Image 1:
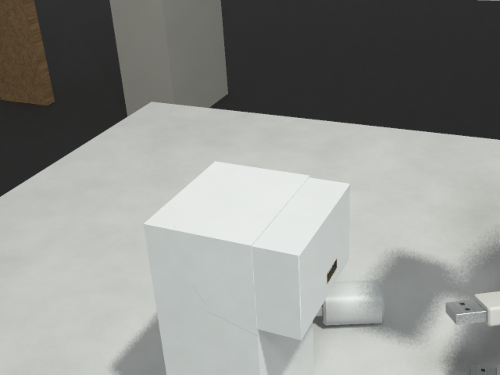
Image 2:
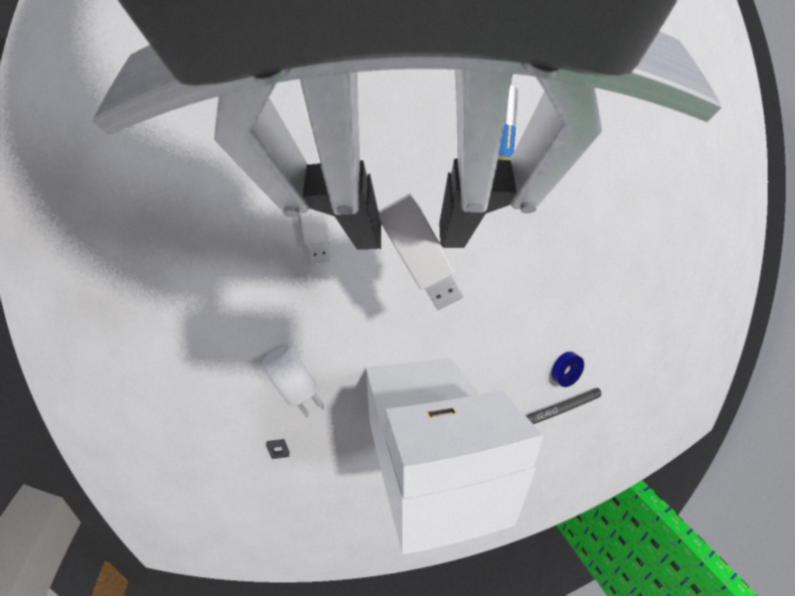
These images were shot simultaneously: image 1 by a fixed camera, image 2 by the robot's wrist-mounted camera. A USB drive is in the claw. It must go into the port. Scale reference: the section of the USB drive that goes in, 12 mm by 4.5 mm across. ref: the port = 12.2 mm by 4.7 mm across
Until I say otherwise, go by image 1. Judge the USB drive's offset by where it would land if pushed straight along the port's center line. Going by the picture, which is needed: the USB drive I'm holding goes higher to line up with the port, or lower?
higher

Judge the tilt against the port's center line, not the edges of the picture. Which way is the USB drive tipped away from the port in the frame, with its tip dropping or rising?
dropping

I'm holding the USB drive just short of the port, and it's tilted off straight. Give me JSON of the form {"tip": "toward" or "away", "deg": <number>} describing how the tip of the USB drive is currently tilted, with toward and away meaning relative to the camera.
{"tip": "toward", "deg": 24}

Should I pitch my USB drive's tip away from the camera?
Yes.

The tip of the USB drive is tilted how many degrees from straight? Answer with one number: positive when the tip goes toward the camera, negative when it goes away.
+24°
